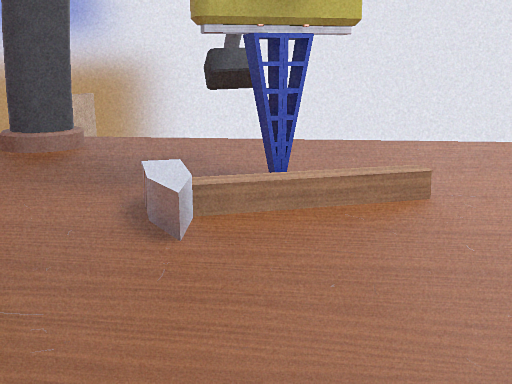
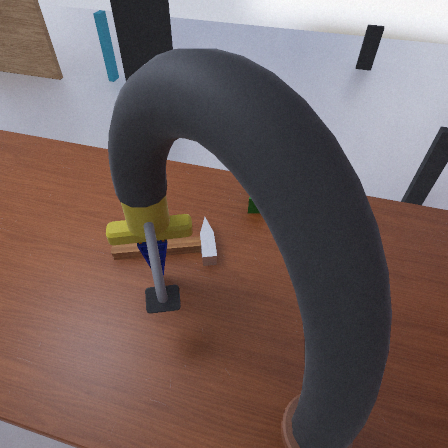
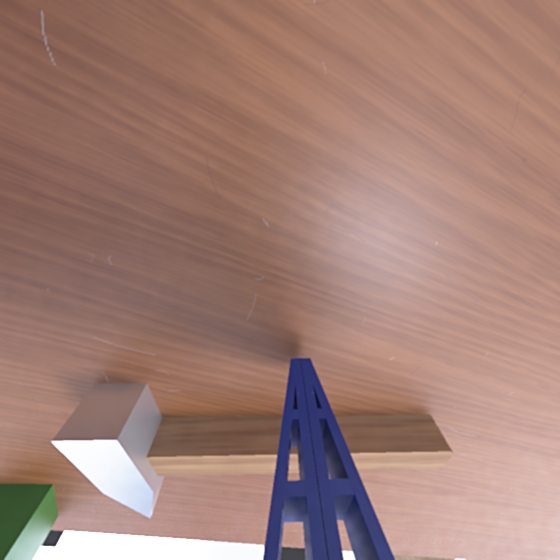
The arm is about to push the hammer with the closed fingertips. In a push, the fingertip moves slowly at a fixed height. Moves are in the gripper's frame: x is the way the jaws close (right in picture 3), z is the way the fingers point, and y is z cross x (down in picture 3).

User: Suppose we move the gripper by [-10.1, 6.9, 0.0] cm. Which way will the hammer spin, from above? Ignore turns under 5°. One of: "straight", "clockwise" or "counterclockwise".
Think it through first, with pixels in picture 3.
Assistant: The push goes from [299, 370] to [128, 450].
In picture 3, it goes mostly left.
The center of mass is at [149, 449]. Projected to the push's height, it's at [153, 440].
The push's line passes through the center of mass.
Pushing left, through the center of mass, slides it with almost no turn.
Answer: straight
